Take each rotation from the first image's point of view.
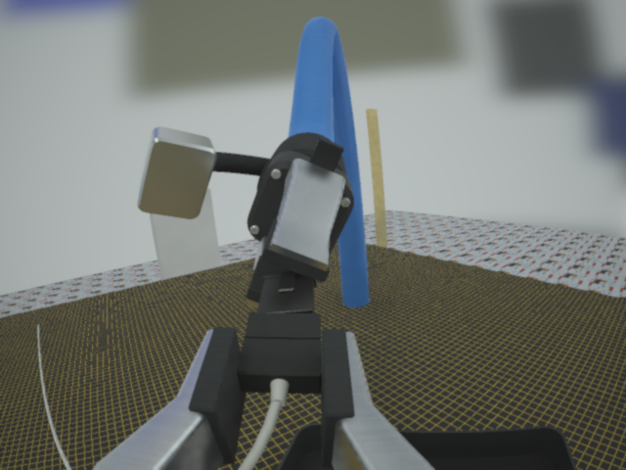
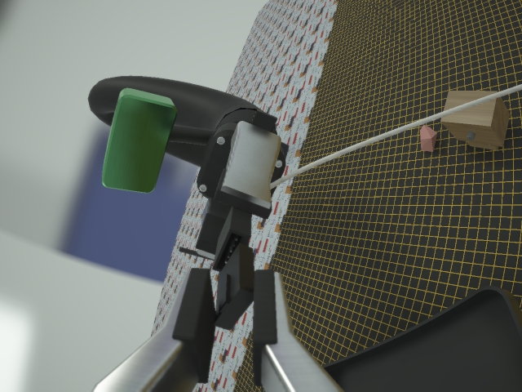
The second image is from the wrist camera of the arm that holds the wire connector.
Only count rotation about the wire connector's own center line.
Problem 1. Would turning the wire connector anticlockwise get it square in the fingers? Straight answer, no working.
no

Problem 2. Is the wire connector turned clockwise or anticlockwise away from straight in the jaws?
anticlockwise
